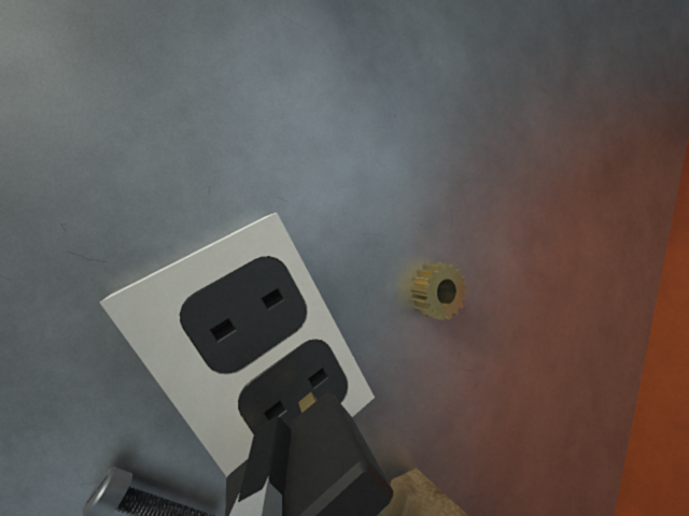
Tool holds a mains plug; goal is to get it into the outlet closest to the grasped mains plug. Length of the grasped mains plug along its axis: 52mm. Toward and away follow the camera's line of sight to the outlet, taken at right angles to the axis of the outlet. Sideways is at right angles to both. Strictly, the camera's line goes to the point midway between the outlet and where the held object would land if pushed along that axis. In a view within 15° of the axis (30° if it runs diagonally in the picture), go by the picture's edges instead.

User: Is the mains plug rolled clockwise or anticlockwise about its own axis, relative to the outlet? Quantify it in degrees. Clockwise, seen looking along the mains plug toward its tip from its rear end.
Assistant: anticlockwise, 9°

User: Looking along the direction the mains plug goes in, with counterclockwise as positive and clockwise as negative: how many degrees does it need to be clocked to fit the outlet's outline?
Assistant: -9°
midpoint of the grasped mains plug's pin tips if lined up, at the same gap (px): (303, 401)
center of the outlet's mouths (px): (297, 394)

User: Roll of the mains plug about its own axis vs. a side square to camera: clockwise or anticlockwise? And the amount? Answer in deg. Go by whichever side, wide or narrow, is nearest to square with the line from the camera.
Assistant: anticlockwise, 24°
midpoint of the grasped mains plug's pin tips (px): (285, 418)
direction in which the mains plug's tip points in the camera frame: [-0.32, -0.15, 0.94]
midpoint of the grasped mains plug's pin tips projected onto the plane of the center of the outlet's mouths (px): (280, 410)

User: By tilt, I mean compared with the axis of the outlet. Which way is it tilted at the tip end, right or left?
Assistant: right
